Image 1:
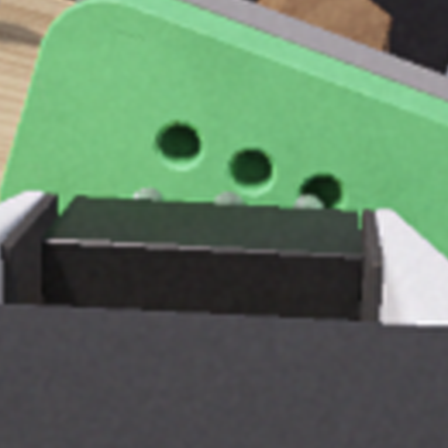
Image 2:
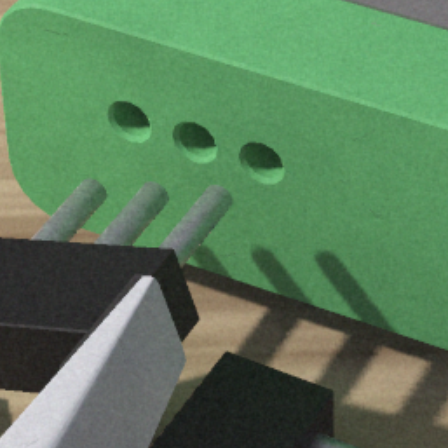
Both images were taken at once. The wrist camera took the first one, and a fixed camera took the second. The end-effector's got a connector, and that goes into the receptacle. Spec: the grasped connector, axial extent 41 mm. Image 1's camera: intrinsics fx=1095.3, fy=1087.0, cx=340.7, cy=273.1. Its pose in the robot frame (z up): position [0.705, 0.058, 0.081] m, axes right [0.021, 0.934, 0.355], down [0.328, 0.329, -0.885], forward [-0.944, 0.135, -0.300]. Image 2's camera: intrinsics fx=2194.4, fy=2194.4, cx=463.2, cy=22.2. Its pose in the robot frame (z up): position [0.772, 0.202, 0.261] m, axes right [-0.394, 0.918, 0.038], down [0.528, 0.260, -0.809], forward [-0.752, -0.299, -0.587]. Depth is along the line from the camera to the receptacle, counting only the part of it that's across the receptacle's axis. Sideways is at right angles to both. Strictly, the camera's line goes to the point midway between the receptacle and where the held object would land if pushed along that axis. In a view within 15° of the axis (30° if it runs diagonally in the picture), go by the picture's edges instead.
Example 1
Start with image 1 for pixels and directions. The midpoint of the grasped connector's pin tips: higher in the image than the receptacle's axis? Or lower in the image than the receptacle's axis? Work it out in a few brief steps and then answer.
Leading end at (228, 206), receptacle at (251, 171)
Gap along the axis ≈ 9.7 mm
Pushed straight in, it lands at (233, 190)
Its miss has a component of 18.4 px toward the bottom of the picture
Scale that way ≈ 6.06 px/mm
Offset = 18.4 / 6.06 = 3.0 mm
=> Lower
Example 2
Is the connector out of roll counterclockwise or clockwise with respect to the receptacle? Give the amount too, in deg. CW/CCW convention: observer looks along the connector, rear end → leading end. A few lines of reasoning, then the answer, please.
Across its leading end, its midline runs from (134, 201) to (322, 211)
Matched to the receptacle, that would run from (138, 174) to (316, 237)
So it's rolled about 17° counterclockwise
=> 17° counterclockwise
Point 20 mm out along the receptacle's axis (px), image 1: (243, 205)
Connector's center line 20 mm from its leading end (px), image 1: (217, 246)
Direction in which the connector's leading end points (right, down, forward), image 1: [-0.02, -0.33, 0.94]
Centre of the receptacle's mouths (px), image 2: (194, 142)
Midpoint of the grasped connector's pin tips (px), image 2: (155, 193)
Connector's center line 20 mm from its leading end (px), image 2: (89, 271)
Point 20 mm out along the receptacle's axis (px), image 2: (131, 216)
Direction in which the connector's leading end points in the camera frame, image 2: [0.39, -0.53, 0.75]
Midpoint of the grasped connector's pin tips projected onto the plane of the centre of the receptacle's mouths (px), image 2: (186, 158)
